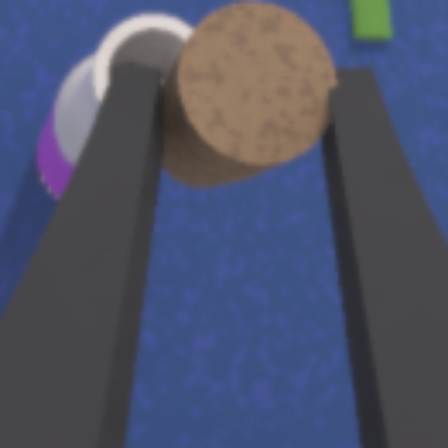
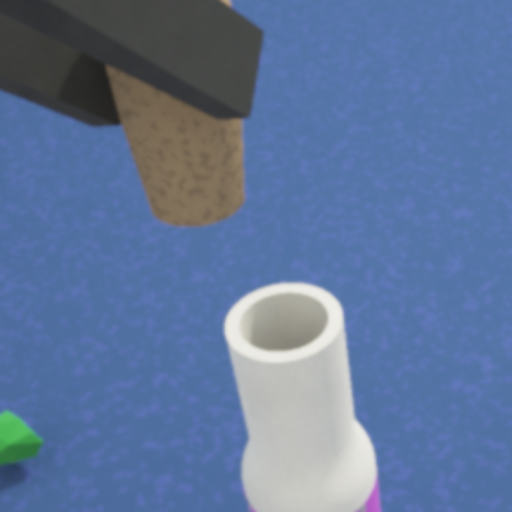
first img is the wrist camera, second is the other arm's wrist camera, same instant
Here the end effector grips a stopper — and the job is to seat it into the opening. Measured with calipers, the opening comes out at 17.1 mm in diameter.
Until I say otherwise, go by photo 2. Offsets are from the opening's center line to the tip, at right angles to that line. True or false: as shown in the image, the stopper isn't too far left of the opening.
False
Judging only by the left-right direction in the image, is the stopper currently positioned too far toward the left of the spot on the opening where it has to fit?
Yes
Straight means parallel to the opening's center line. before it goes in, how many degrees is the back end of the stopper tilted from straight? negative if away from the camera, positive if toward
-3°
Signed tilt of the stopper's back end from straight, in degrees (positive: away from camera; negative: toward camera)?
+3°
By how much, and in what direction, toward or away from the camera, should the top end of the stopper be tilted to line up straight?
3° toward the camera
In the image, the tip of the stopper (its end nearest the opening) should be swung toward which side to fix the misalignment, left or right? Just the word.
right
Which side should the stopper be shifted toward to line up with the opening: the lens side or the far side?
the far side
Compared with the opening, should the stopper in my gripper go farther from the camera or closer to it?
It should go farther from the camera.
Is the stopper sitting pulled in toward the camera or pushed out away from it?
Pulled in toward the camera, 12.2 mm.
